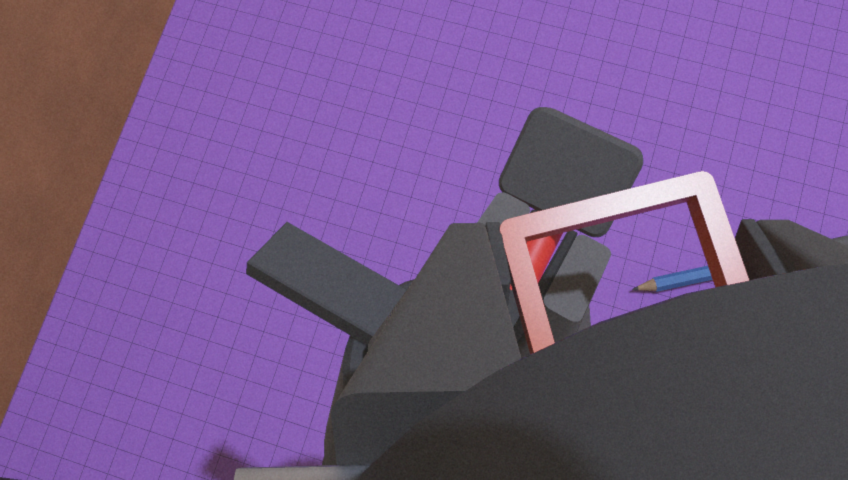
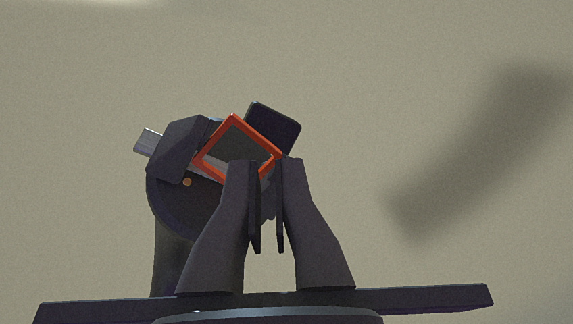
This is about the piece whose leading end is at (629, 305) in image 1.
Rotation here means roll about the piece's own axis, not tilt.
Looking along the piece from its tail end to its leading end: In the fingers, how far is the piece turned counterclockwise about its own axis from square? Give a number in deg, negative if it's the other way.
13.0
